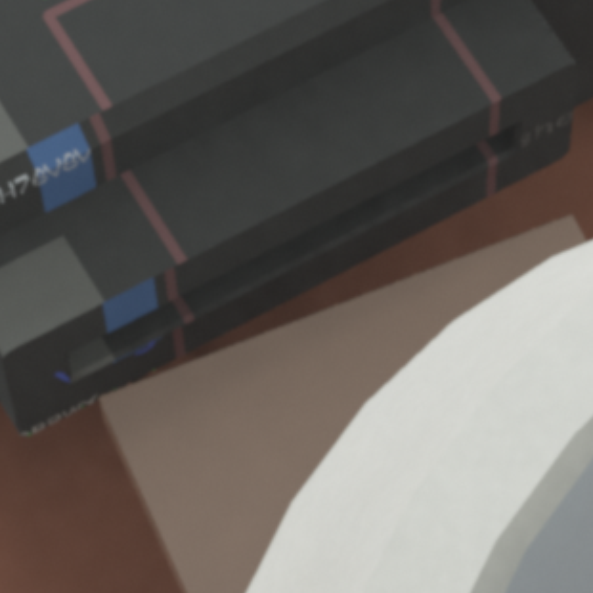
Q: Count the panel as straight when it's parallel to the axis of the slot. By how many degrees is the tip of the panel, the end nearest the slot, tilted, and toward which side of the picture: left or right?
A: 6° to the right

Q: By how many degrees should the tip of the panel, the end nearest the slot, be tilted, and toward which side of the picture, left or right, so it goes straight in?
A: 6° to the left

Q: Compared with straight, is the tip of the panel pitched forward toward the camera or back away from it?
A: The tip is pitched back away from the camera.

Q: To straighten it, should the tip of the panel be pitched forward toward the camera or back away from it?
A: The tip should be pitched forward toward the camera.
